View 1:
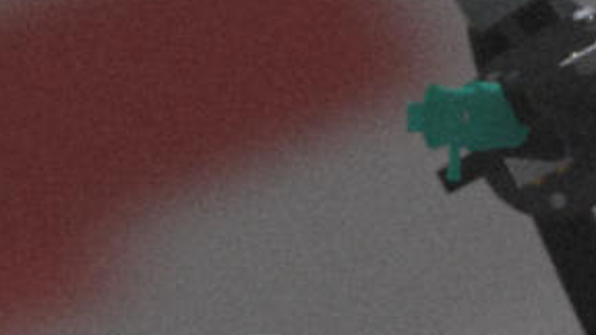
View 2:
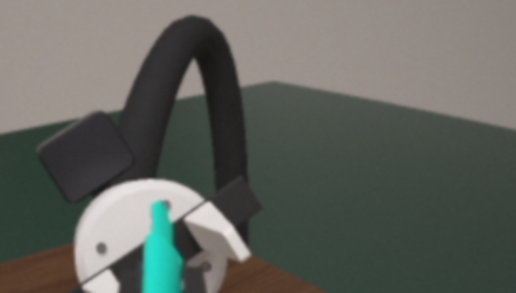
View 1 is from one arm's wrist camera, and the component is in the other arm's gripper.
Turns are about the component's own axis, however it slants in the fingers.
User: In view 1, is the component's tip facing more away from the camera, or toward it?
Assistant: Toward
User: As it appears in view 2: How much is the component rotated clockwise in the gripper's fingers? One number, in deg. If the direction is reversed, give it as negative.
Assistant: -29
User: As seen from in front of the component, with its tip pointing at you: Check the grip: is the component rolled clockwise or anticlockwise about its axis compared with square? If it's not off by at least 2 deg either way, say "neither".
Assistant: Clockwise
